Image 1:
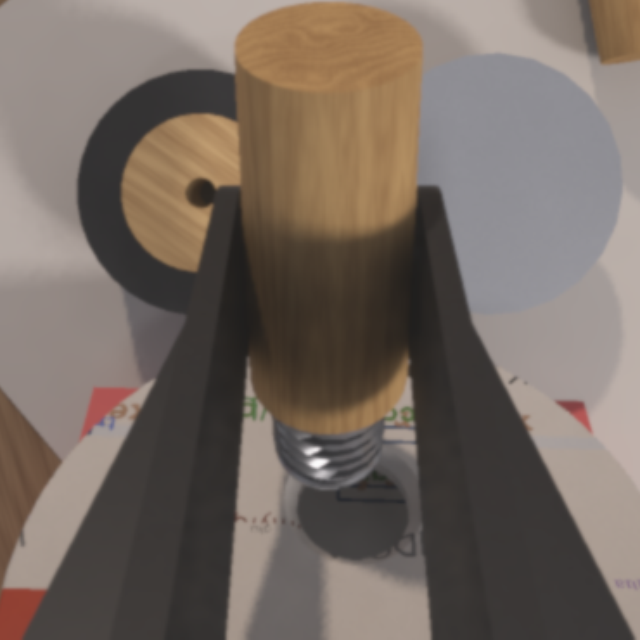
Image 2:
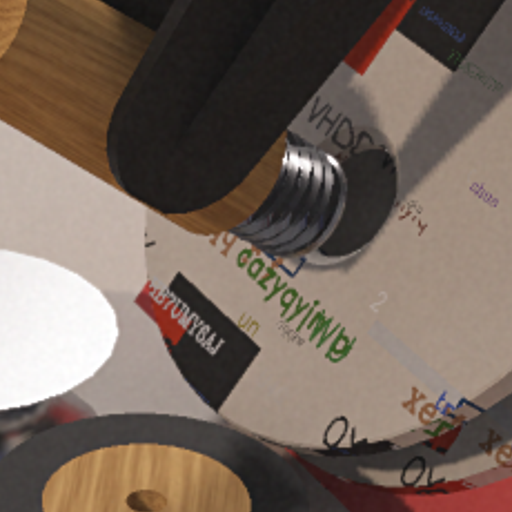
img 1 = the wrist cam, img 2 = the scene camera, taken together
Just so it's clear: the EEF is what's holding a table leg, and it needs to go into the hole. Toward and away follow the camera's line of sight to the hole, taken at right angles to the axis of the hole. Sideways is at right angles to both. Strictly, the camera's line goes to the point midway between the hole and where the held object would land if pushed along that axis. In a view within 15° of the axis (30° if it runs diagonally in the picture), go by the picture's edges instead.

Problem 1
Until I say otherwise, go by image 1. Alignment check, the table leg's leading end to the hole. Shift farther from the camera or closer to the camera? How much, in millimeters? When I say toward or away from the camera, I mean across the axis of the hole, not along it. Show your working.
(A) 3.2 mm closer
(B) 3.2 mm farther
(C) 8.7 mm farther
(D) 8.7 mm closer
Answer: Image 1: tip at (328, 444), hole at (354, 498)
Image 2: tip at (303, 206), hole at (341, 194)
Let g be the gap along the axis, d the offset away from image 1's camera, and s the offset to the right in image 1
s ≈ -4.4 mm
In image 1 it looks 6.9 mm out along the axis: 0.53 g + 0.85 d + 0.03 s = 6.9
In image 2 it looks 3.5 mm out along the axis: 0.74 g + 0.13 d + 0.66 s = 3.5
Solving: g = 8.1 mm, d = 3.2 mm
Answer: A
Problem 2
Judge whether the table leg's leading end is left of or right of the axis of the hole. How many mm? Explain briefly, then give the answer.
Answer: Tip at (328, 444), hole at (354, 498)
Gap along the axis ≈ 8.2 mm
Pushed straight in, it lands at (326, 476)
Its miss has a component of 29.6 px left
Scale that way ≈ 6.73 px/mm
Offset = 29.6 / 6.73 = 4.4 mm
Answer: left, 4.4 mm
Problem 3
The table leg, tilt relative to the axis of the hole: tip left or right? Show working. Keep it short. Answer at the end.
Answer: Tip at (328, 444)
50 mm back along its center line: (328, 163)
If it were straight, that would be at (348, 163)
The difference has a component of 19.5 px left
At about 9.41 px/mm, that's 19.5 / 9.41 = 2.1 mm
Its tail end leans asin(2.1 / 50) = 2° that way, so its tip points right
Answer: right
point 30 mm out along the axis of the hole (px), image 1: (368, 364)
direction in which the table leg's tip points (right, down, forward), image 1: [0.00, 0.76, 0.64]
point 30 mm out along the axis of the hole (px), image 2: (195, 108)
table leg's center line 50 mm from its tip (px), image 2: (52, 61)
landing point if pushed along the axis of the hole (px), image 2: (341, 229)
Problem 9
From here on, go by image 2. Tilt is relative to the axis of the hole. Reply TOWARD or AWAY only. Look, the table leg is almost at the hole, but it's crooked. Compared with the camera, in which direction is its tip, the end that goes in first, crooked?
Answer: AWAY
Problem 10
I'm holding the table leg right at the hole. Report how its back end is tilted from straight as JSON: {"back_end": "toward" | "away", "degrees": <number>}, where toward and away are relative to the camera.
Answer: {"back_end": "toward", "degrees": 2}
